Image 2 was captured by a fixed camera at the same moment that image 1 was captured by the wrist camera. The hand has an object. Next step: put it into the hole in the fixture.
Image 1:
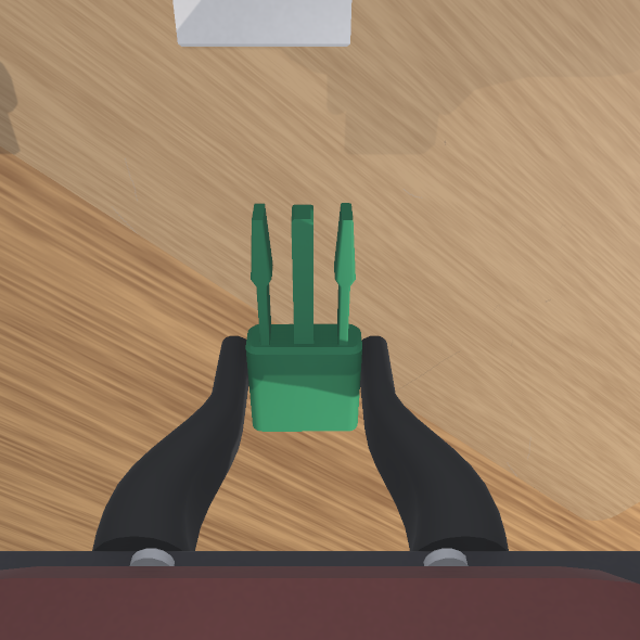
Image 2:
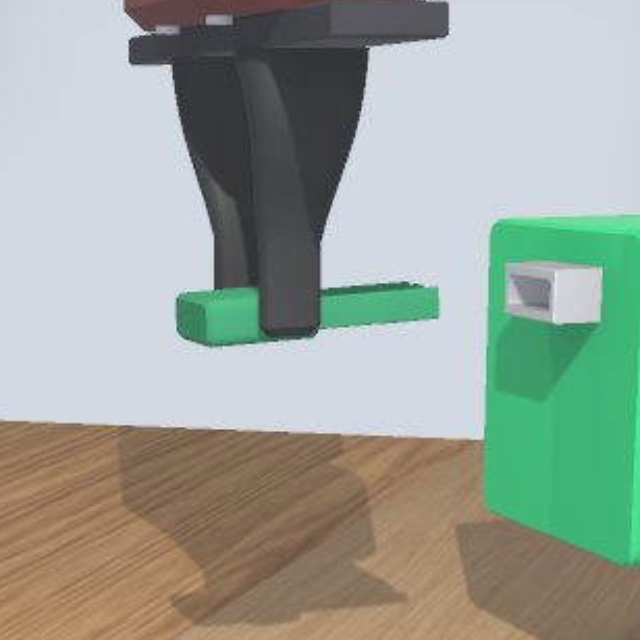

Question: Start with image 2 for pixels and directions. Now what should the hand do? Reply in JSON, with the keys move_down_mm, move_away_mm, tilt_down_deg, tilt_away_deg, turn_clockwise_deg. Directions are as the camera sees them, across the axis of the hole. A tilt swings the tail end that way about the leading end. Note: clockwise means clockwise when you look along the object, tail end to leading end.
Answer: {"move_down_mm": -0.5, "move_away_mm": 5.0, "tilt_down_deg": -2, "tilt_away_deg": 0, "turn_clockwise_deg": 0}
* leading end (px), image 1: [302, 211]
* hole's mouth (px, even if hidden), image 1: [266, 39]
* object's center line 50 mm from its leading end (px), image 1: [305, 416]
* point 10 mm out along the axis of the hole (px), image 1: [269, 109]
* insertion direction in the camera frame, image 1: [0.00, -0.82, -0.57]
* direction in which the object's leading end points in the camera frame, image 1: [0.00, -0.80, -0.60]
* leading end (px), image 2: [422, 299]
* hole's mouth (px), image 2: [528, 292]
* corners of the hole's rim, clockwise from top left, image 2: [508, 273], [550, 279], [549, 312], [508, 305]
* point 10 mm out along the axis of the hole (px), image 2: [486, 294]
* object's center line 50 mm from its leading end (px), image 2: [194, 319]
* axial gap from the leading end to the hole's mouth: 27.1 mm
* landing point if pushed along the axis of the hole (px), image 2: [539, 294]
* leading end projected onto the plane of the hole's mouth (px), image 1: [301, 39]

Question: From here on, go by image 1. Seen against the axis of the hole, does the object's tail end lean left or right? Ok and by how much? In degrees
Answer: 0°
